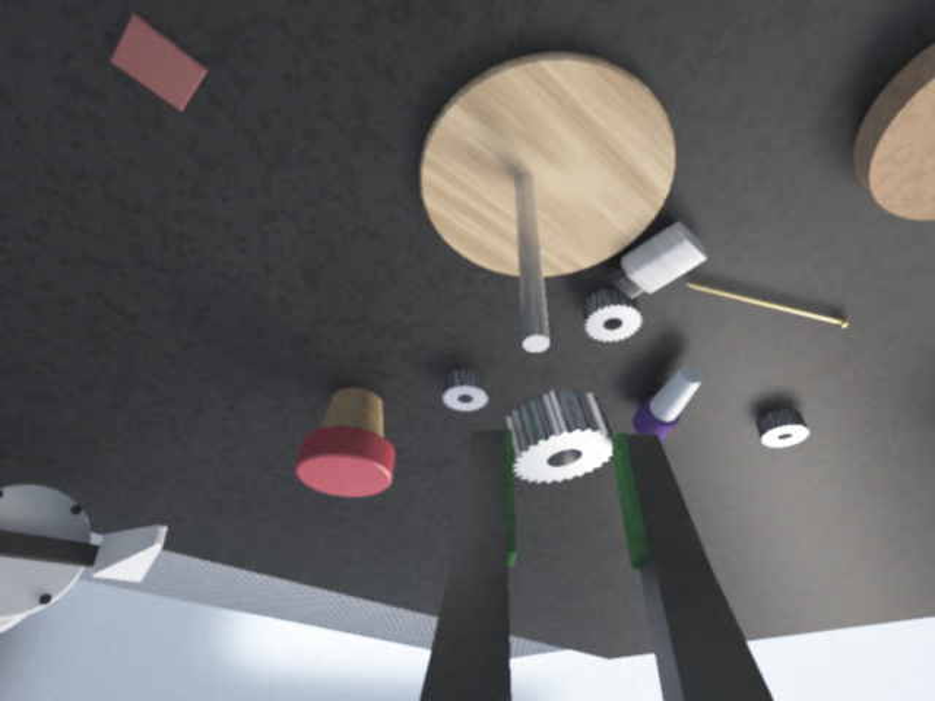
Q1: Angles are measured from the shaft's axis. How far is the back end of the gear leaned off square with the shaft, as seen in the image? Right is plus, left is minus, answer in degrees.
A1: 11°
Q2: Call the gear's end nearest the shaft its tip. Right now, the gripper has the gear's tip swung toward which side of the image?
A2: Left
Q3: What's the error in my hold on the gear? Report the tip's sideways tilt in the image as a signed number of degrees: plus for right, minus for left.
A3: -11°
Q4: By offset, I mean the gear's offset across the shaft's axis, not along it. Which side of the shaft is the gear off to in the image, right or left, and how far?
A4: Right, 2.1 mm
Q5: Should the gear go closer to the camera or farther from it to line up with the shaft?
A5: Closer
